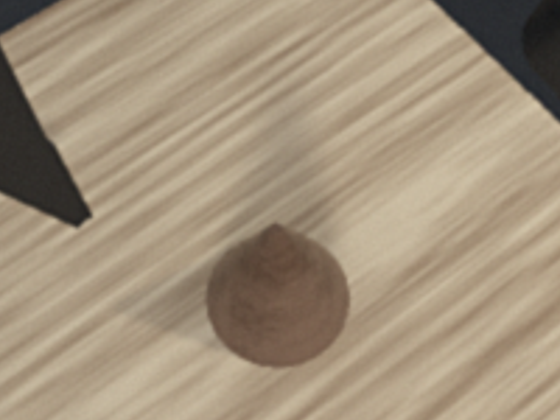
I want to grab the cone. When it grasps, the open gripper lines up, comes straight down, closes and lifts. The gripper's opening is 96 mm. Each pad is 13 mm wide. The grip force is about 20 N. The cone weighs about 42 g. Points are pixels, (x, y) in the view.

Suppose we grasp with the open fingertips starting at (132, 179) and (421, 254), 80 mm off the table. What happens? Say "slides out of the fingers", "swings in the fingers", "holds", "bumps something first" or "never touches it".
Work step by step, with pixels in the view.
Way in: clear.
Between the pads: nothing. They close 9 mm short of it.
Answer: never touches it
